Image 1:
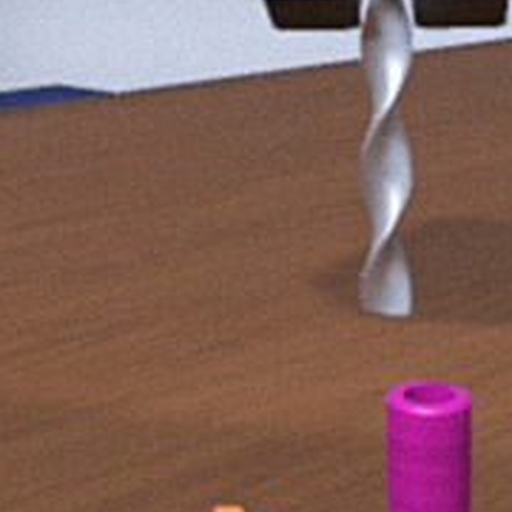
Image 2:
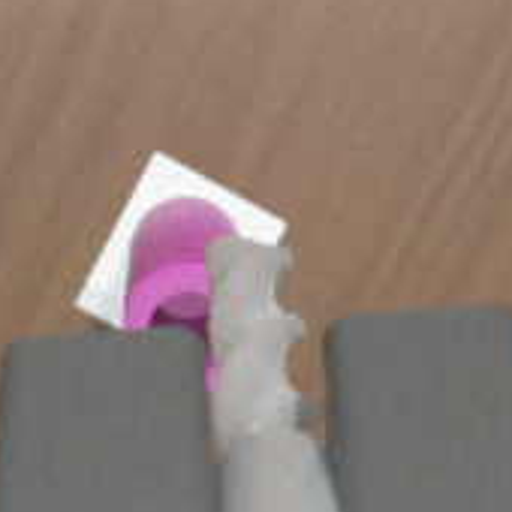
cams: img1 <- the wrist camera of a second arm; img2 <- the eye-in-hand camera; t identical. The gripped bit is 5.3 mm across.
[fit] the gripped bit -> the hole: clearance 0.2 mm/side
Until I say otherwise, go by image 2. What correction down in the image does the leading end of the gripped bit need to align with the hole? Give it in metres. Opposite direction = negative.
0.008

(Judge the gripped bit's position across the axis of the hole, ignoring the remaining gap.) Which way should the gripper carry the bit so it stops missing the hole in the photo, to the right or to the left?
It should carry it to the left.

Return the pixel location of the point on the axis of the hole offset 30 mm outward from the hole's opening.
(193, 463)

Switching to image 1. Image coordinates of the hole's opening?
(428, 394)

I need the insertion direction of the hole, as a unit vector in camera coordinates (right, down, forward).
[0.07, 0.96, 0.26]

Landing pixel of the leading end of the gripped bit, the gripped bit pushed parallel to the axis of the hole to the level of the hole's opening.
(386, 418)

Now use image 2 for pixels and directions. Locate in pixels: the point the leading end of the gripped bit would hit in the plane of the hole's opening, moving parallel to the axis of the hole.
(242, 219)

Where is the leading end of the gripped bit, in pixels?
(249, 257)

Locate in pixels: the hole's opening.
(189, 332)

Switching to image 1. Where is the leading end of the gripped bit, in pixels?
(385, 310)

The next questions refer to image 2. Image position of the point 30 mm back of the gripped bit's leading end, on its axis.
(268, 430)

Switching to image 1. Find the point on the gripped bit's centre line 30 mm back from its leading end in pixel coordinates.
(385, 27)

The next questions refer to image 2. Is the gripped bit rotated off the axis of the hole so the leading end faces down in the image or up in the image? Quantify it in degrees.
Up, 4°

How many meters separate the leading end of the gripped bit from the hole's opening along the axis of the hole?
0.012 m

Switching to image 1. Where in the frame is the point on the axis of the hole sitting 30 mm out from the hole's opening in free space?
(427, 131)
